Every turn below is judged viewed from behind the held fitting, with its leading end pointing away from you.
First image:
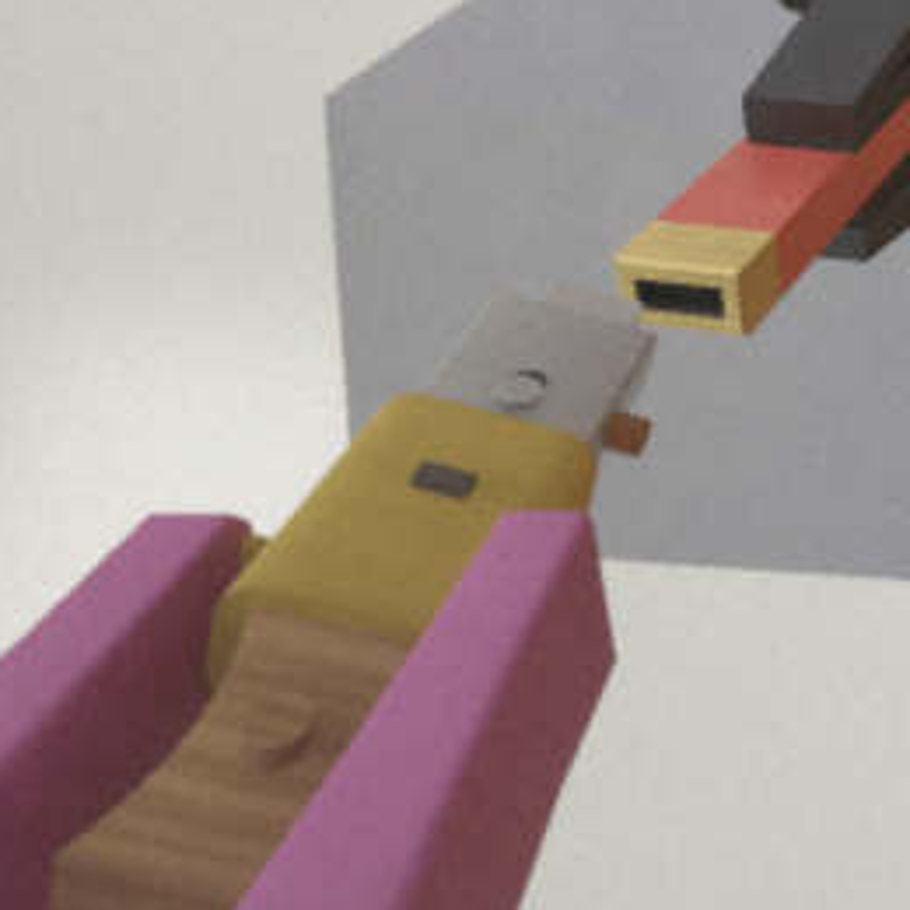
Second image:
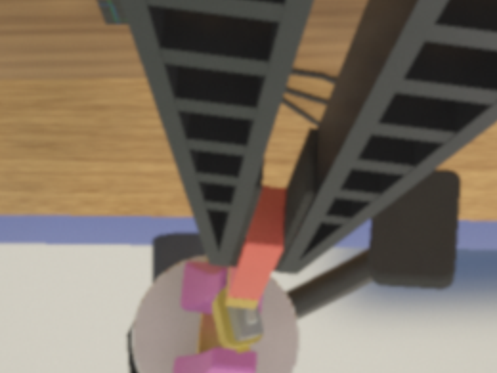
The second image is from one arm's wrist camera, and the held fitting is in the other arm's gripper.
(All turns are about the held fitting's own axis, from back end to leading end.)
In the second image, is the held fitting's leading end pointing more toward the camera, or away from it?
Toward

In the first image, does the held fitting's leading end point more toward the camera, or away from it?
Away

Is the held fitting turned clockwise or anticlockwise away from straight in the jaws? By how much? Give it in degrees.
Clockwise, 19 deg
